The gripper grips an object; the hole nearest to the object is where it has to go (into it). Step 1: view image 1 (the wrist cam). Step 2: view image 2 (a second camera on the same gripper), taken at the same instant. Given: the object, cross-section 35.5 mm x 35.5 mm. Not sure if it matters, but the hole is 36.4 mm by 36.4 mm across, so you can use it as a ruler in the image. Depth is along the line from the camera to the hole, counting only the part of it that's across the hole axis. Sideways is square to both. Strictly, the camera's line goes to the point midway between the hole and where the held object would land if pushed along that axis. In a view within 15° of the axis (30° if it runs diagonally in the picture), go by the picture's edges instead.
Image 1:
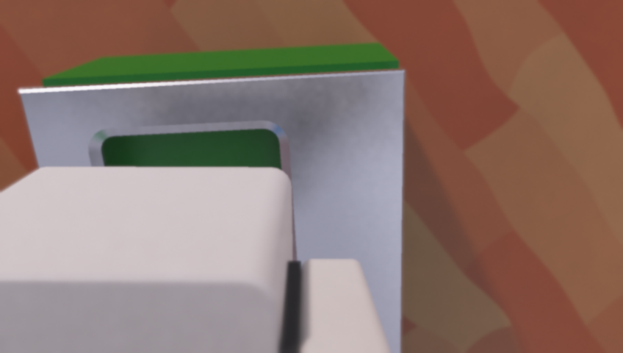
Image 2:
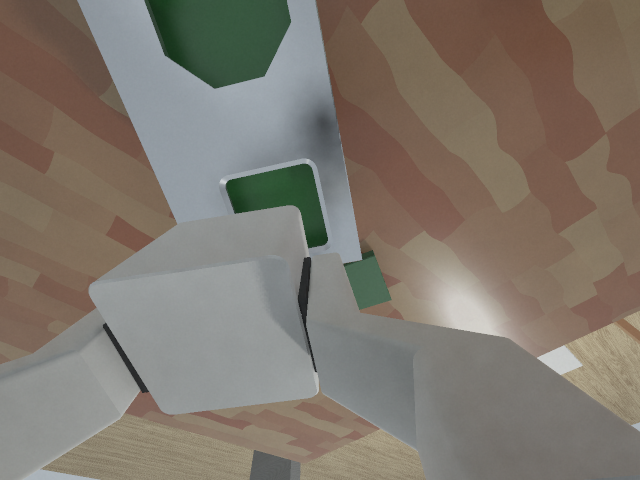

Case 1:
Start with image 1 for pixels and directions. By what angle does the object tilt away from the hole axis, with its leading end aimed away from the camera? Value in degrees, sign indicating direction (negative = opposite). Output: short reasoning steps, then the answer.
If it were straight, the object would be seen about 35° from end-on
It's seen about 34° from end-on
Its rear end leans 35 - 34 = 1° toward the camera, so its leading end points away from the camera
Final answer: 1
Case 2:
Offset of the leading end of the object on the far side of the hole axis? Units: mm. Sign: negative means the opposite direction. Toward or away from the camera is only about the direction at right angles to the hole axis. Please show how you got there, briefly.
Image 1: leading end at [171, 281], hole at [198, 217]
Image 2: leading end at [252, 268], hole at [278, 215]
Let g be the gap along the axis, d the offset away from image 1's camera, and s the offset to the right in image 1
s ≈ 0.6 mm
In image 1 it looks 10.0 mm out along the axis: 0.47 g + 0.88 d = 10.0
In image 2 it looks 17.8 mm out along the axis: 0.35 g - 0.91 d + 0.2 s = 17.8
Solving: g = 33.5 mm, d = -6.5 mm
Final answer: -6.5
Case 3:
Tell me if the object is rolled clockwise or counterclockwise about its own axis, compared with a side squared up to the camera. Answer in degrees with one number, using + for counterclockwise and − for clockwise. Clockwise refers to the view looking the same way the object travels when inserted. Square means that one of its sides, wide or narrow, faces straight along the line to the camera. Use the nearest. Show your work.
Across its leading end, its midline runs from [53, 281] to [290, 282]
Square to the camera, that would run from [58, 230] to [277, 329]
So it's rolled about 28° counterclockwise
Final answer: 28
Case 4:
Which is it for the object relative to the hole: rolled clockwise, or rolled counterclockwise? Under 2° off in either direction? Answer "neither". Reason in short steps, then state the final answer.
Across its leading end, its midline runs from [53, 281] to [290, 282]
Matched to the hole, that would run from [54, 286] to [289, 277]
So it's rolled about 3° clockwise
Final answer: Clockwise
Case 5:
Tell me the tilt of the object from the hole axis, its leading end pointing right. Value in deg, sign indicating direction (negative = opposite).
1
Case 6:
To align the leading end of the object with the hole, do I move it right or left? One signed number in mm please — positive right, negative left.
-0.6
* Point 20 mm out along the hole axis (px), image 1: [174, 266]
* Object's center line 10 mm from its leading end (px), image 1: [150, 322]
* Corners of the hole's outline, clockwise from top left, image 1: [95, 138], [278, 129], [290, 287], [127, 295]
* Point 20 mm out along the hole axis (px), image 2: [268, 233]
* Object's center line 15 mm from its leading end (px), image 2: [237, 301]
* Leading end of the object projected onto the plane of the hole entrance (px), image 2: [273, 228]
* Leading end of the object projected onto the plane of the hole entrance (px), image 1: [212, 193]
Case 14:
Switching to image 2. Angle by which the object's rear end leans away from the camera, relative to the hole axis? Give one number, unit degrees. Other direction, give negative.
1
